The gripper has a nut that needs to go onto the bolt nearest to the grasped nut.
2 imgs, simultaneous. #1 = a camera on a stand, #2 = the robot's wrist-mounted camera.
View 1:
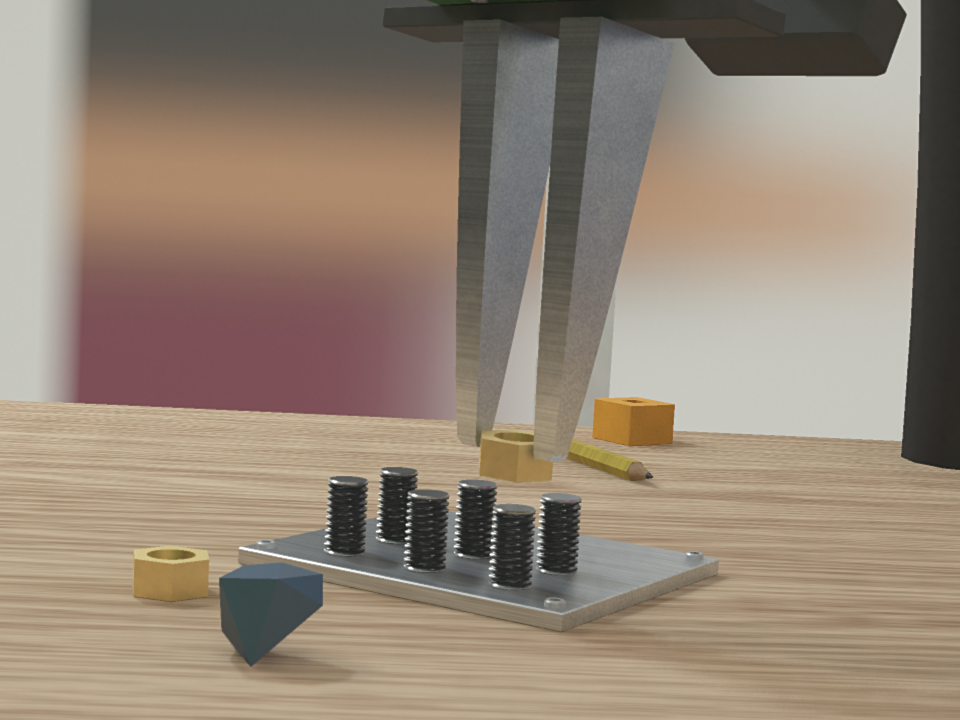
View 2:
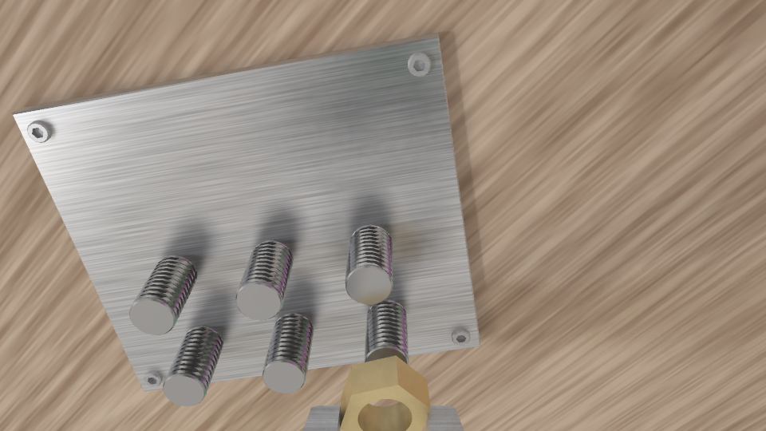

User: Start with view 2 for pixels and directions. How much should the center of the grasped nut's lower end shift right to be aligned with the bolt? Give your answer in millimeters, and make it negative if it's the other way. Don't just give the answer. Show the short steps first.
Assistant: Leading end at (383, 387), bolt at (386, 364)
Gap along the axis ≈ 8.8 mm
Pushed straight on, it lands at (383, 364)
Its miss has a component of 2.9 px left
Scale that way ≈ 3.8 px/mm
Offset = 2.9 / 3.8 = 0.8 mm
=> 0.8
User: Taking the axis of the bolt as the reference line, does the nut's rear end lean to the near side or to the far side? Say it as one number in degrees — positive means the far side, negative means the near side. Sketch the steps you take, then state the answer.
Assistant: If it were straight, the nut would be seen about 43° from end-on
It's seen about 44° from end-on
Its rear end leans 44 - 43 = 1° to the far side, so its leading end points to the near side
=> 1
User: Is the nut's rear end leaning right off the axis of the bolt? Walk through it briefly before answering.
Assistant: Leading end at (383, 387)
10 mm back along its center line: (385, 418)
If it were straight, that would be at (383, 417)
The difference has a component of 2.0 px right
At about 4.23 px/mm, that's 2.0 / 4.23 = 0.5 mm
Its rear end leans asin(0.5 / 10) = 3° that way, so its leading end points left
=> yes
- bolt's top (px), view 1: (514, 507)
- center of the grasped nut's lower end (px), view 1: (514, 474)
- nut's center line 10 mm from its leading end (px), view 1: (517, 437)
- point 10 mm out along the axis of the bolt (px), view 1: (516, 470)
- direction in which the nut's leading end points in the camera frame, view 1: [-0.08, 0.99, 0.14]
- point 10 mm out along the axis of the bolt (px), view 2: (386, 391)
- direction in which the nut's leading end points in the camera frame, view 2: [-0.04, -0.48, 0.87]
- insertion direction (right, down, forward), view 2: [0.01, -0.47, 0.88]
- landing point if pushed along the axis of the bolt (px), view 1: (512, 507)
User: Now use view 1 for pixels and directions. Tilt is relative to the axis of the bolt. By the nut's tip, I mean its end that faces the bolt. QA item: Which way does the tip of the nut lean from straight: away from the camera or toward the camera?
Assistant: The tip leans 3° away from the camera.
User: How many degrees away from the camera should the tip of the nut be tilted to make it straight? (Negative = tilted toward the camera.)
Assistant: -3°
